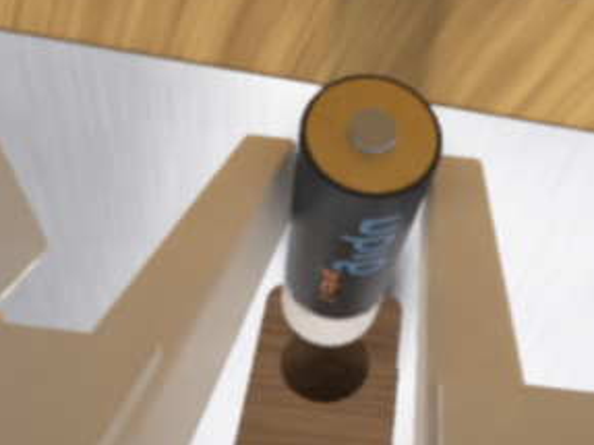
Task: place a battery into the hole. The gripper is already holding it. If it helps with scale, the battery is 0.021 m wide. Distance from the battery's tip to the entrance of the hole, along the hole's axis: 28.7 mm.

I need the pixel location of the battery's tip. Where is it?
[329, 299]
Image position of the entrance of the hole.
[324, 362]
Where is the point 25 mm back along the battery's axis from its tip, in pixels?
[340, 255]
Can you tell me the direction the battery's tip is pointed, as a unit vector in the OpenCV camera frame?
[-0.12, 0.41, 0.90]
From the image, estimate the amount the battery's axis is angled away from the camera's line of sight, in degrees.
20.5
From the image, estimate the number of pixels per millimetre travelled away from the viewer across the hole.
3.5
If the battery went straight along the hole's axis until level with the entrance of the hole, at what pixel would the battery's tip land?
[328, 366]
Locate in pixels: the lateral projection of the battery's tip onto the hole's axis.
[325, 295]
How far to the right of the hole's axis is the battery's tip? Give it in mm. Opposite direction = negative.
0.9
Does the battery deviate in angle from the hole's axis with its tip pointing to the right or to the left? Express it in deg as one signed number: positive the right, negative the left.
-4.6
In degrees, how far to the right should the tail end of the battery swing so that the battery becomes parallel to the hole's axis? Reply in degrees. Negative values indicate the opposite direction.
-4.6
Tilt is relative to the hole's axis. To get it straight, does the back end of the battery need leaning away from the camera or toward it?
Away from the camera
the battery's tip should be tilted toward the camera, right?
yes
